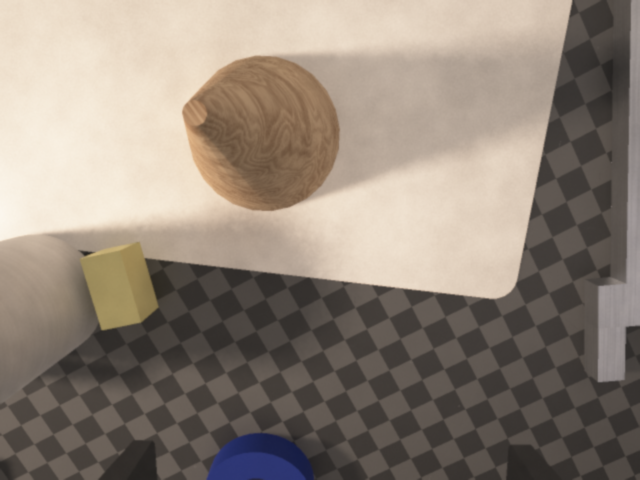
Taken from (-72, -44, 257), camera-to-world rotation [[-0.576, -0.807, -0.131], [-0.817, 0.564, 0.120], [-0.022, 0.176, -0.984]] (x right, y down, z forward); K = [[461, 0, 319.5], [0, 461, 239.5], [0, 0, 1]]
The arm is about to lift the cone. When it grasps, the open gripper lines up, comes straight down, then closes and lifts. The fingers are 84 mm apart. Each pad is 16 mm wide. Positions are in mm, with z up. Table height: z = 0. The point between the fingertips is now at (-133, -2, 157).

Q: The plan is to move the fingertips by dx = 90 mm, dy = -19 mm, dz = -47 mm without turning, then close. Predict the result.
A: It's held firmly, and lifts cleanly.

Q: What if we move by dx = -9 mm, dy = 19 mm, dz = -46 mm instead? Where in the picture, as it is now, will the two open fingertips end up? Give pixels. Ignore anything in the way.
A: (180, 425) and (422, 428)
